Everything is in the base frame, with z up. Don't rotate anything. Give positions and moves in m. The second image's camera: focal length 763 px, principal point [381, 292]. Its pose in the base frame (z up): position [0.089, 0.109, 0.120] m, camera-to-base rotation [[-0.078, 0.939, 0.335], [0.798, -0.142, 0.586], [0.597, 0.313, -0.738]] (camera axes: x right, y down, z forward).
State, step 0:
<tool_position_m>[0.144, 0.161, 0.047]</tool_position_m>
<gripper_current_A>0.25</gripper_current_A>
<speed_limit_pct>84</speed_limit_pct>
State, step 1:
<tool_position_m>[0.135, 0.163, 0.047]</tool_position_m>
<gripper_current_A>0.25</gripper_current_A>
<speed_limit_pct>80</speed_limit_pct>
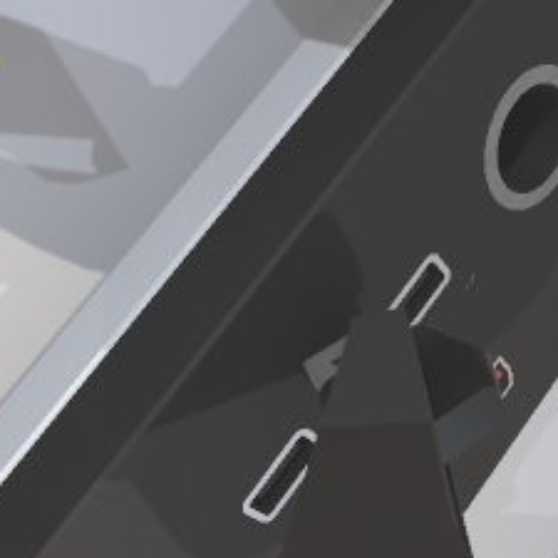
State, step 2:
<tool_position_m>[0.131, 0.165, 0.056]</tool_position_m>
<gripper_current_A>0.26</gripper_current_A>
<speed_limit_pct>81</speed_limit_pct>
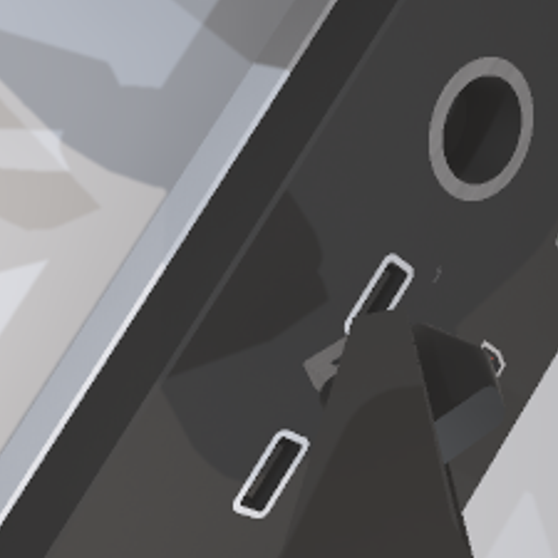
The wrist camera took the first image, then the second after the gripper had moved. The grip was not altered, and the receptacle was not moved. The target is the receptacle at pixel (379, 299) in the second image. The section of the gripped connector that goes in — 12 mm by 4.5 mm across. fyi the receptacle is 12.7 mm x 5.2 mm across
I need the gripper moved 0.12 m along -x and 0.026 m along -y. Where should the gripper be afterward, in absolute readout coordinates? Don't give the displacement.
[0.011, 0.139, 0.056]
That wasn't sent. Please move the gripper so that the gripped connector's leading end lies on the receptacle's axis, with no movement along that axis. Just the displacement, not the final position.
[-0.003, 0.014, 0.000]
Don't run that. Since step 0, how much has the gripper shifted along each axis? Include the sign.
[-0.013, 0.004, 0.009]
